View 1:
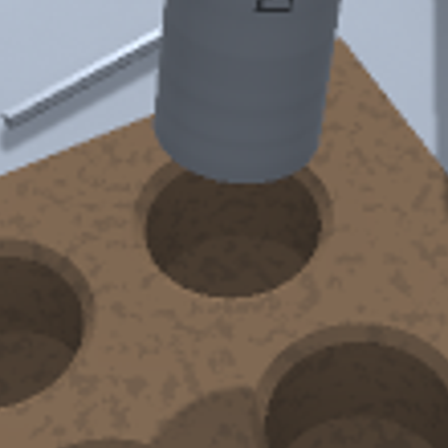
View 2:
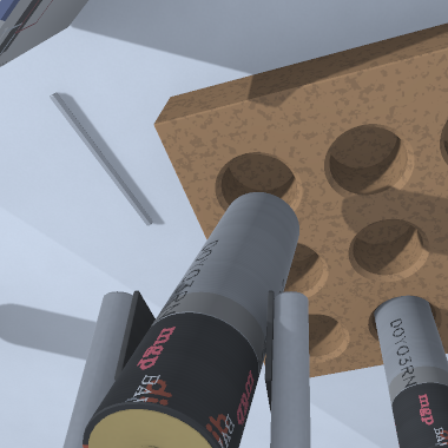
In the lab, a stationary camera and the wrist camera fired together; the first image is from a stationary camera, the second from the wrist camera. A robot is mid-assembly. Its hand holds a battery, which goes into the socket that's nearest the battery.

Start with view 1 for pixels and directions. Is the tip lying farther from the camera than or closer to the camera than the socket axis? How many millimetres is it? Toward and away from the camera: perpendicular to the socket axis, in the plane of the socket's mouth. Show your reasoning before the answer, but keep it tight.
View 1: tip at (236, 131), socket at (232, 218)
View 2: tip at (261, 227), socket at (258, 190)
Let g be the gap along the axis, d the offset away from view 1's camera, and s the offset to the right in view 1
s ≈ 1.3 mm
In view 1 it looks 10.8 mm out along the axis: 0.62 g + 0.78 d = 10.8
In view 2 it looks 2.0 mm across the axis (right is positive): -1.0 d + 0.02 s = 2.0
Solving: g = 19.9 mm, d = -2.0 mm
Answer: closer, 2.0 mm
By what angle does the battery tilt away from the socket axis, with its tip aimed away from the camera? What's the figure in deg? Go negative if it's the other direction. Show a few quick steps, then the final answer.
Tip at (236, 131)
10 mm back along its center line: (244, 67)
If it were straight, that would be at (233, 76)
The difference has a component of 10.1 px farther from the camera
At about 5.99 px/mm, that's 10.1 / 5.99 = 1.7 mm
Its tail end leans asin(1.7 / 10) = 10° that way, so its tip points closer to the camera
Answer: -10
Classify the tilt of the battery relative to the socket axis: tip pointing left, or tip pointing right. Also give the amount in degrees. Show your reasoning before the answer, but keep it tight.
Tip at (236, 131)
10 mm back along its center line: (244, 67)
If it were straight, that would be at (233, 76)
The difference has a component of 11.6 px right
At about 8.19 px/mm, that's 11.6 / 8.19 = 1.4 mm
Its tail end leans asin(1.4 / 10) = 8° that way, so its tip points left
Answer: left, 8°
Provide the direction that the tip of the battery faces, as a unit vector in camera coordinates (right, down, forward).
[-0.11, 0.83, 0.55]
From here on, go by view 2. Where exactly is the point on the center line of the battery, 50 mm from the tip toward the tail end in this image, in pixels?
(201, 358)
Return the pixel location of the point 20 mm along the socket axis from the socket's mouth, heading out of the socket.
(254, 230)
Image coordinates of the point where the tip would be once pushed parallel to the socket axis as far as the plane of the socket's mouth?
(265, 188)
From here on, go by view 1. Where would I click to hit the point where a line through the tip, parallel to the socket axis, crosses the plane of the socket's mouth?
(242, 229)
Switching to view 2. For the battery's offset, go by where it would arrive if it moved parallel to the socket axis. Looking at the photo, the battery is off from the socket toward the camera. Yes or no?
Yes
